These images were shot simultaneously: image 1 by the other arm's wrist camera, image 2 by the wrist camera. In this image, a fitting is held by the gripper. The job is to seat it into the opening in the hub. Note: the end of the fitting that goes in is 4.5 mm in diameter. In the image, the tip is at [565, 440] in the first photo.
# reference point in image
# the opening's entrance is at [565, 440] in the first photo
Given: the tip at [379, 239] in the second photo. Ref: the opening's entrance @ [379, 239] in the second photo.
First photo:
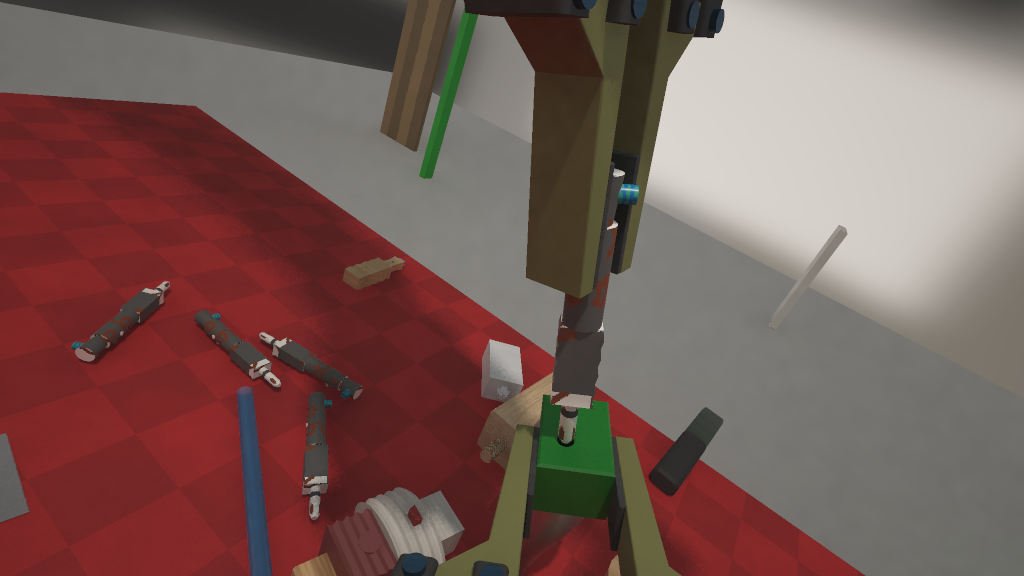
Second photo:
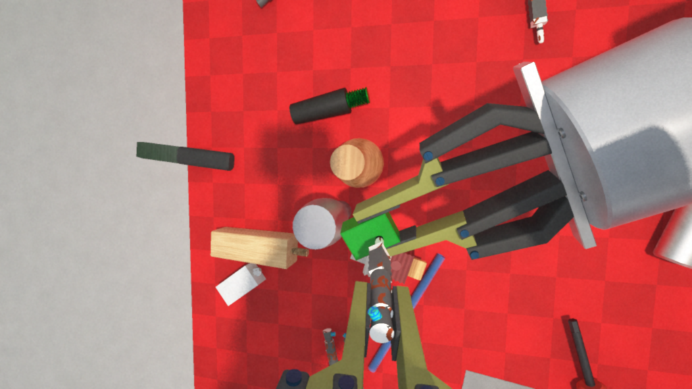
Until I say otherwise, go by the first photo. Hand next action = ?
It's lined up and straight, so push it straight in.
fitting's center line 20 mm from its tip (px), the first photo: [573, 381]
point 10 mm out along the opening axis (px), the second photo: [379, 247]
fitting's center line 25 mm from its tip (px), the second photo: [379, 262]
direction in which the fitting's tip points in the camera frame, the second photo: [0.08, -0.34, 0.93]
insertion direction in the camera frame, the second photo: [0.09, -0.34, 0.94]
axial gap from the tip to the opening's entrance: 0.2 mm
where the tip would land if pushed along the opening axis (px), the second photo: [379, 239]
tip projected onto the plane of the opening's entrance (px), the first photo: [565, 440]
